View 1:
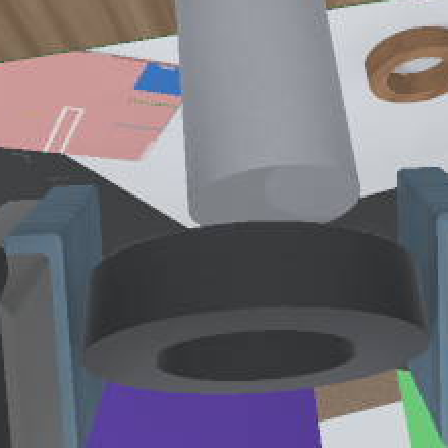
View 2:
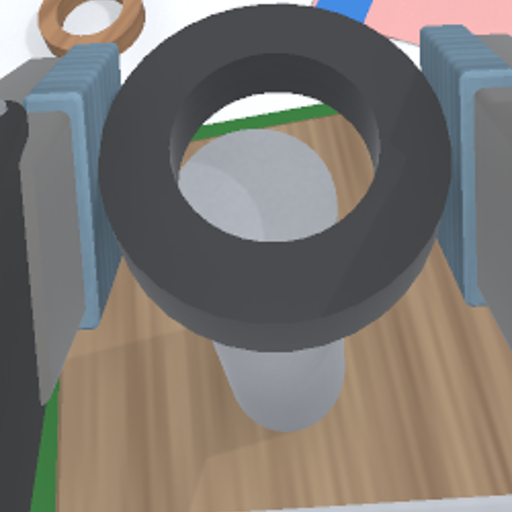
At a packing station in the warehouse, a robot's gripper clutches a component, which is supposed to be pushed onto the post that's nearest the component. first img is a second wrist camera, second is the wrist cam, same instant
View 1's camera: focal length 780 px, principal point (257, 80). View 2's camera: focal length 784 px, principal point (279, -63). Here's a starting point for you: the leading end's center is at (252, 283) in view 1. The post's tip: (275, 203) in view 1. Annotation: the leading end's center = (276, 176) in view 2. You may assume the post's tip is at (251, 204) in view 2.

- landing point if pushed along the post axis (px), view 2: (282, 216)
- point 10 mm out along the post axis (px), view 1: (285, 288)
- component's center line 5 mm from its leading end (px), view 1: (255, 330)
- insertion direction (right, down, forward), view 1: [-0.11, -0.84, 0.53]
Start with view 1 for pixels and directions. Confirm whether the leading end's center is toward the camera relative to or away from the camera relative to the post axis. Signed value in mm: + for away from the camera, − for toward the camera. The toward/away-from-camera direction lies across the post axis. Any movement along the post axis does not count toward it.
-2
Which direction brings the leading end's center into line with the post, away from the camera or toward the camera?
away
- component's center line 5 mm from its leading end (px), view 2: (275, 152)
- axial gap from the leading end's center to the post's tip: 10 mm
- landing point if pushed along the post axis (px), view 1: (244, 200)
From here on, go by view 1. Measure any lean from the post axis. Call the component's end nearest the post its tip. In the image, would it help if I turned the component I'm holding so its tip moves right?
No
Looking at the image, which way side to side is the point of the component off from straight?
Right
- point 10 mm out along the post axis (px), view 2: (242, 161)
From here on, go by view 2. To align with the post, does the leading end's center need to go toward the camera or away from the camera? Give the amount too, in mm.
away, 2 mm
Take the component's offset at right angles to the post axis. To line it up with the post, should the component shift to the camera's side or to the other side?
the other side
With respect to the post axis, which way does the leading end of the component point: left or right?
left
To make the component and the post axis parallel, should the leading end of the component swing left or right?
right
